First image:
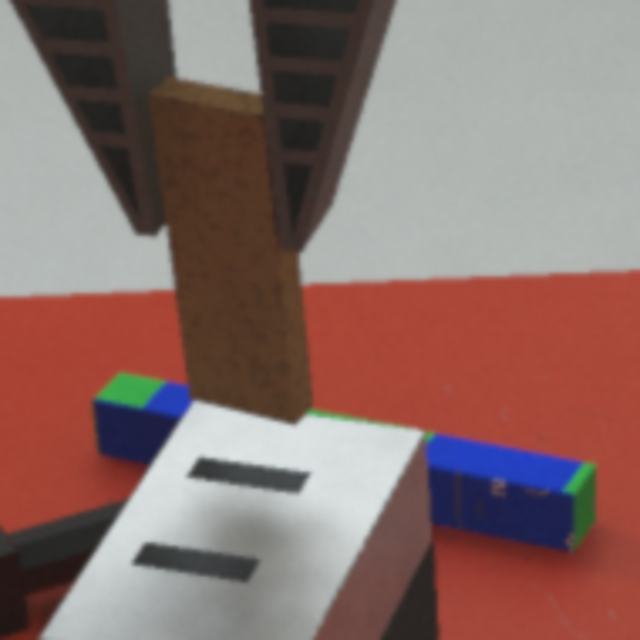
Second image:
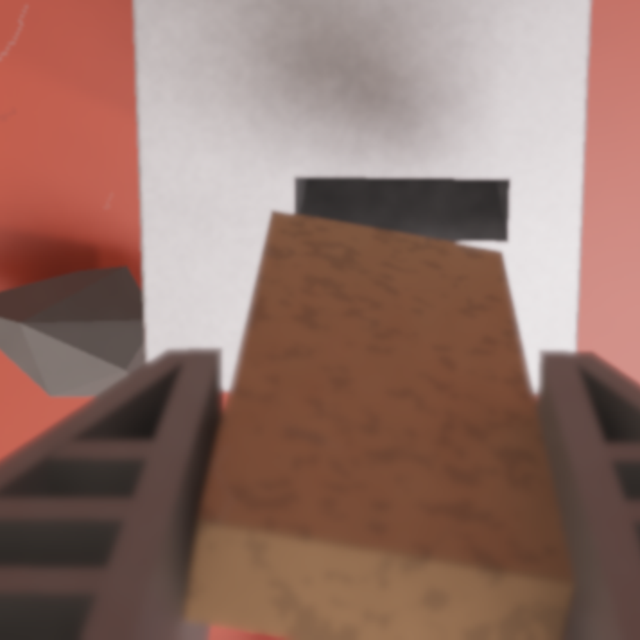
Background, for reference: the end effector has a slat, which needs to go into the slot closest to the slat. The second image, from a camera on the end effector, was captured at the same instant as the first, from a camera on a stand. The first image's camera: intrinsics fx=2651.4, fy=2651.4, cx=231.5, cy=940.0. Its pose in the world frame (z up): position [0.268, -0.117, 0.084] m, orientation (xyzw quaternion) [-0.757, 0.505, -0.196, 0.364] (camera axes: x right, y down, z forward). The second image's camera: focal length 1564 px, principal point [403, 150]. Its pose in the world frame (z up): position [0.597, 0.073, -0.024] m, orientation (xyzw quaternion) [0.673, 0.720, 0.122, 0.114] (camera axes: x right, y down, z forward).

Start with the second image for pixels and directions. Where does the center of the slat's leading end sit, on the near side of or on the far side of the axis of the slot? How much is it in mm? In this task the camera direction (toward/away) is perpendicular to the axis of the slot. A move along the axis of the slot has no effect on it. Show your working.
The second image: tip at [381, 262], slot at [402, 209]
The first image: tip at [251, 403], slot at [248, 475]
Let g be the gap along the axis, d the offset away from the second image's camera, and s the offset to the right in the second image
s ≈ -2.0 mm
In the second image it looks 5.2 mm out along the axis: 0.3 g + 0.95 d + 0.02 s = 5.2
In the first image it looks 12.9 mm out along the axis: 0.82 g + 0.52 d + 0.24 s = 12.9
Solving: g = 16.0 mm, d = 0.5 mm
=> far side, 0.5 mm
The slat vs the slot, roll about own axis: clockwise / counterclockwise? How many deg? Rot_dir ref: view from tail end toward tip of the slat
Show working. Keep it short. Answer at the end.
Across its tip, its midline runs from [265, 242] to [495, 282]
Matched to the slot, that would run from [264, 261] to [497, 263]
So it's rolled about 10° clockwise
=> clockwise, 10 degrees
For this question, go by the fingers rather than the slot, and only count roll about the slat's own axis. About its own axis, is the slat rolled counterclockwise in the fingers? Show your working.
Across its tip, its midline runs from [265, 242] to [495, 282]
Square in the fingers, that would run from [264, 261] to [497, 263]
So it's rolled about 10° clockwise
=> no
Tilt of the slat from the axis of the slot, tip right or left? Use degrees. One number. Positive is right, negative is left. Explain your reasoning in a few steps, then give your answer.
Tip at [381, 262]
50 mm back along its center line: [379, 510]
If it were straight, that would be at [371, 509]
The difference has a component of 8.0 px right
At about 14.98 px/mm, that's 8.0 / 14.98 = 0.5 mm
Its tail end leans asin(0.5 / 50) = 1° that way, so its tip points left
=> -1
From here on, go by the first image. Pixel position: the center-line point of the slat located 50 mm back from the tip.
[222, 157]
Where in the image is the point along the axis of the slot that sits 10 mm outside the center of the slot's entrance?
[243, 430]
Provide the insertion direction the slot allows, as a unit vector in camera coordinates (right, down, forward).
[0.10, 0.70, 0.71]
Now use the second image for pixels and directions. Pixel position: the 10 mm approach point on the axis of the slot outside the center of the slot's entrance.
[402, 239]
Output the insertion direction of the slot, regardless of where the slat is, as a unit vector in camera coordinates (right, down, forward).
[0.00, -0.26, 0.97]
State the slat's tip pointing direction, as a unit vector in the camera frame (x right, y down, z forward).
[-0.01, -0.26, 0.97]
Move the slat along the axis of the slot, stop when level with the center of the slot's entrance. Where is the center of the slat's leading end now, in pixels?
[383, 213]
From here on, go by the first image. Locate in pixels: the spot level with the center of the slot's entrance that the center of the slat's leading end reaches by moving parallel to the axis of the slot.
[259, 475]
